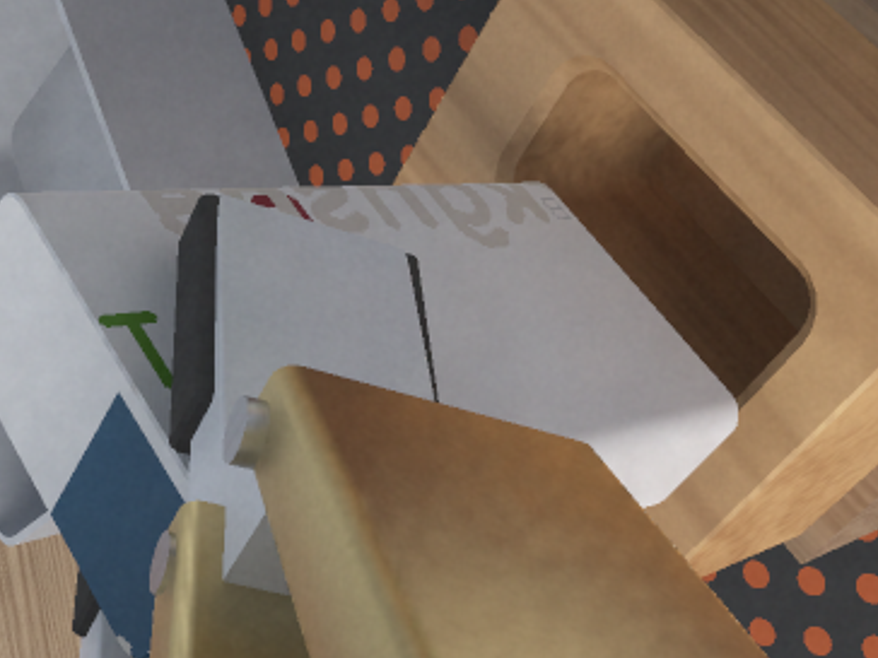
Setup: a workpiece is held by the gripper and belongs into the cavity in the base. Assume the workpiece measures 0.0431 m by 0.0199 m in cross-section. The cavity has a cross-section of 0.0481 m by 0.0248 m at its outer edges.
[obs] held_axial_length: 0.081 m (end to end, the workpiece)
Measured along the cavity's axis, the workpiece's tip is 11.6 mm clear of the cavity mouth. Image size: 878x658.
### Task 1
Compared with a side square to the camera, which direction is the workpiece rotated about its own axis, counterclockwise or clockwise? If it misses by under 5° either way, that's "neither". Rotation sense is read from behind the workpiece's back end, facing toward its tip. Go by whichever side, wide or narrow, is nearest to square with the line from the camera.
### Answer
Counterclockwise
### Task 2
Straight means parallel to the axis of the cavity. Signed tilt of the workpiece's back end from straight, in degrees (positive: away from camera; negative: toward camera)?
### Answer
-4°
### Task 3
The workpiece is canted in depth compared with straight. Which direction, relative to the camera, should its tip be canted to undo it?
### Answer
Toward the camera
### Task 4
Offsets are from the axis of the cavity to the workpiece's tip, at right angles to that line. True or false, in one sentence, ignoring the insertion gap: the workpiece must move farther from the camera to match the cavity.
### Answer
False, it must not move farther from the camera.
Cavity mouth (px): (639, 238)
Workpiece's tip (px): (592, 339)
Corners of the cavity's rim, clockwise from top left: (579, 52), (820, 302), (700, 430), (492, 186)
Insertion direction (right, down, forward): [0.78, -0.15, 0.60]
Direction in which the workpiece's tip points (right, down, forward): [0.75, -0.10, 0.65]
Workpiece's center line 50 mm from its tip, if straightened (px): (298, 406)
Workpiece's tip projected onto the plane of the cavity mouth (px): (646, 327)
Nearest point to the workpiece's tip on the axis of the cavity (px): (584, 247)
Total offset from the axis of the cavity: 12.1 mm
